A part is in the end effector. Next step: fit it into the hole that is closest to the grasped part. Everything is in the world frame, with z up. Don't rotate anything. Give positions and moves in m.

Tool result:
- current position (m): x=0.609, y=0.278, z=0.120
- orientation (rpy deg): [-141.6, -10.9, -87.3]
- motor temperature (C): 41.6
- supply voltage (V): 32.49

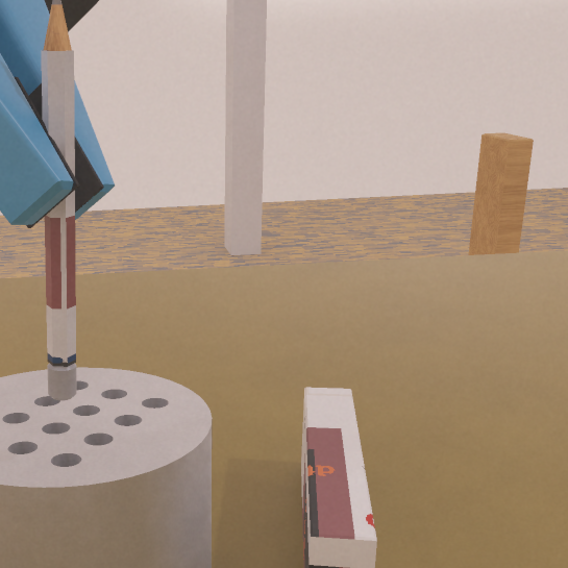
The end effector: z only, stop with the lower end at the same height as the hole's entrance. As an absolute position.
x=0.609, y=0.278, z=0.102
